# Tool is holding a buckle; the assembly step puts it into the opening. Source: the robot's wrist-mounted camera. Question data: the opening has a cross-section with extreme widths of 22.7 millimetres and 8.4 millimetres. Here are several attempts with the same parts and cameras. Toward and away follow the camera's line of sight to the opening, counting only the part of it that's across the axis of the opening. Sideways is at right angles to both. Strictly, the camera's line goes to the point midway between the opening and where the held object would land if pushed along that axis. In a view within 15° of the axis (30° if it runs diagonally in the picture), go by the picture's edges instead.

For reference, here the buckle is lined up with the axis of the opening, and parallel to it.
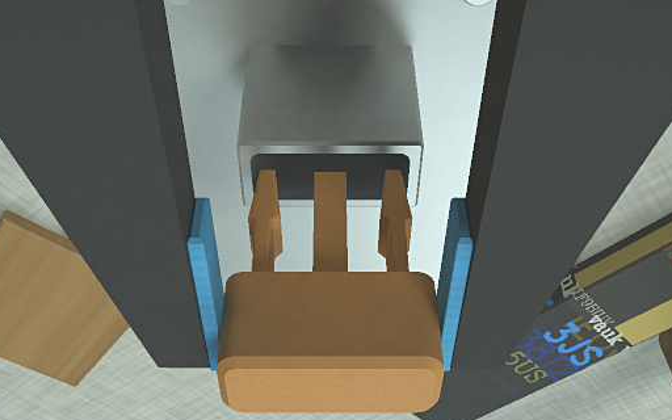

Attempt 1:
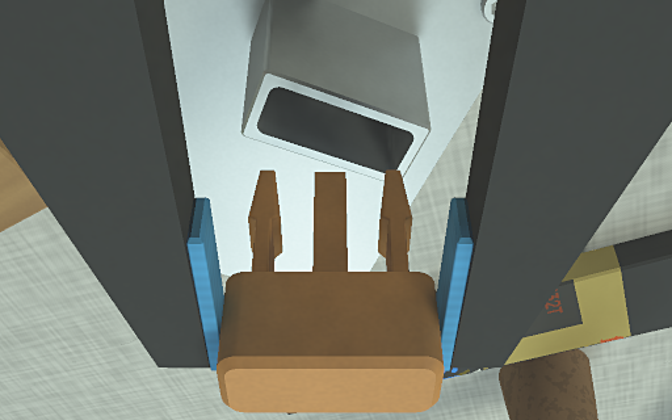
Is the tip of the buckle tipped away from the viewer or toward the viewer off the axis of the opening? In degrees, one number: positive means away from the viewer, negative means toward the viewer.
0
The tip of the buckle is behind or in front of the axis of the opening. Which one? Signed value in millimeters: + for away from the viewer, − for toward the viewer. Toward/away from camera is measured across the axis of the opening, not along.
2.2
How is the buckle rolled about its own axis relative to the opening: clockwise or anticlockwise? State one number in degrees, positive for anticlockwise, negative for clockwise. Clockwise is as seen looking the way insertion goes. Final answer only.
22

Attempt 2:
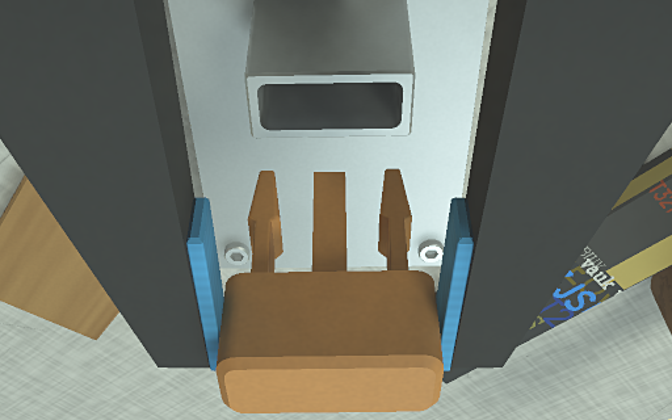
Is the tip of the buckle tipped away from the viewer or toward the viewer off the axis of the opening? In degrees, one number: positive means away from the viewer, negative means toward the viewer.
0
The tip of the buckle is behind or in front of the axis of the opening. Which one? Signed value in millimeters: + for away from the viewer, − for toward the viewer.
0.0
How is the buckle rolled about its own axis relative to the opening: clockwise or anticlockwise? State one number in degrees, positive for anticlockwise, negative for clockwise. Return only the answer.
0

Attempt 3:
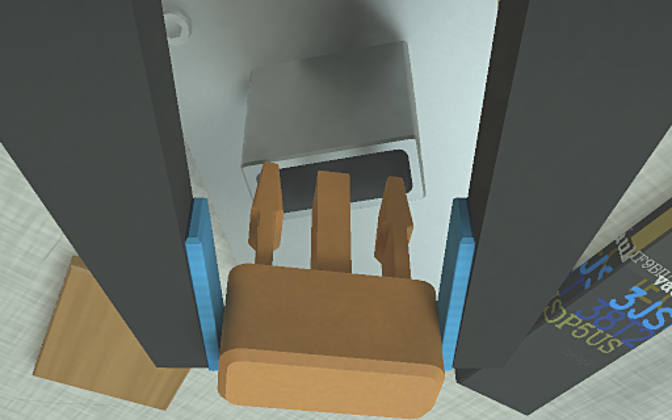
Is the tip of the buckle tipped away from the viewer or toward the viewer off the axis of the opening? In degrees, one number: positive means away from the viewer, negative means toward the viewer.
0
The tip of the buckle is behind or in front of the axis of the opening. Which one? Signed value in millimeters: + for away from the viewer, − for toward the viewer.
-2.9
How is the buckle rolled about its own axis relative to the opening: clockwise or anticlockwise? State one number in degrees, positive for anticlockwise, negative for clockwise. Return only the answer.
-19

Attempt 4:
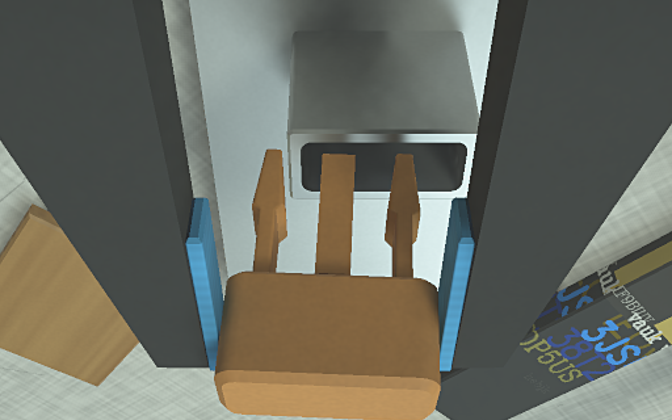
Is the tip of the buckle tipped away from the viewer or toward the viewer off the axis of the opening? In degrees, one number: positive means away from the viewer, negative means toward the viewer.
-9
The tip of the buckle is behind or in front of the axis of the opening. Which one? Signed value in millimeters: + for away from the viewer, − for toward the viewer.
-0.7
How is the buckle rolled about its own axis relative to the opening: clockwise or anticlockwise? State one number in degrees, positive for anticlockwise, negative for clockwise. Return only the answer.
0

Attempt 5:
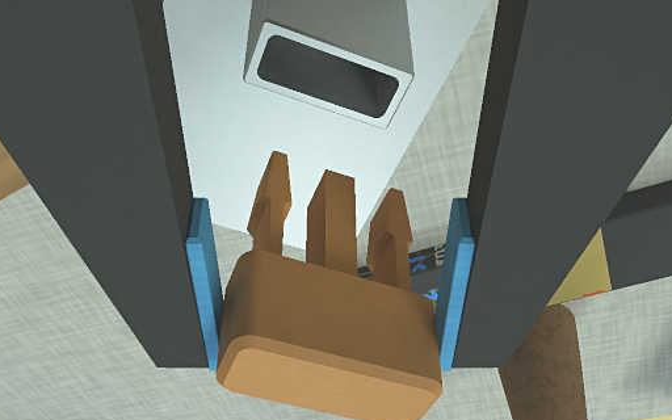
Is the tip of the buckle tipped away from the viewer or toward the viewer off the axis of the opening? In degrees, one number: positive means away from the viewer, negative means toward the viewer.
0
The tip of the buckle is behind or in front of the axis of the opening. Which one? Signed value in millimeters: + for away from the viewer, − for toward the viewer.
0.1
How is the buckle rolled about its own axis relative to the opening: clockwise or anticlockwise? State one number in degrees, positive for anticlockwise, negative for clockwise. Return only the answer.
0

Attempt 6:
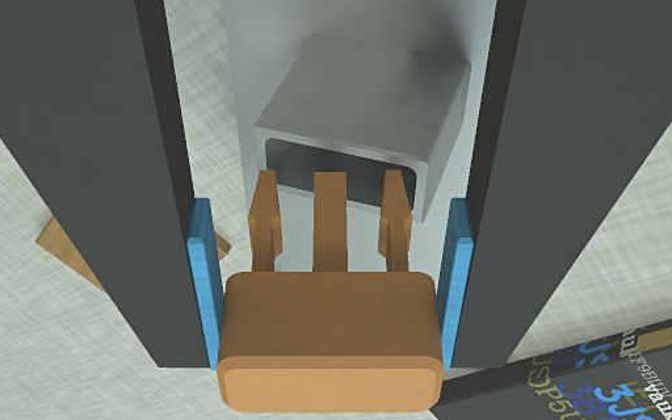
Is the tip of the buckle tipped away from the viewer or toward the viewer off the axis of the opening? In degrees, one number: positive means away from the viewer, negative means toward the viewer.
8
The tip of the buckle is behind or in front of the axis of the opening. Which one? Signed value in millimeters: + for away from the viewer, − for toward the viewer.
0.2
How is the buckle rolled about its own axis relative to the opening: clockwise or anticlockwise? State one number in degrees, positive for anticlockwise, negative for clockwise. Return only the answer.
0

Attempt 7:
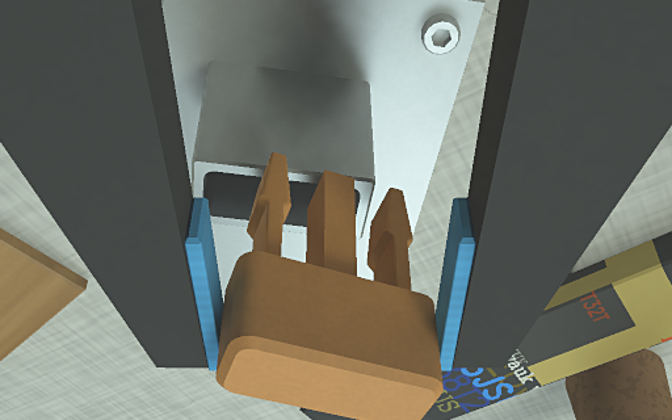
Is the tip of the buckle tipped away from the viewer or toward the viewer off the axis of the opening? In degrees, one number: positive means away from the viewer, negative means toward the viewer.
0
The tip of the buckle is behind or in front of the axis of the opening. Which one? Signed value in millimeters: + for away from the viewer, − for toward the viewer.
-3.6
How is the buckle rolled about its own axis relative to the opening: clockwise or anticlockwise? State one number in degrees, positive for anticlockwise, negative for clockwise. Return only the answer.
-12
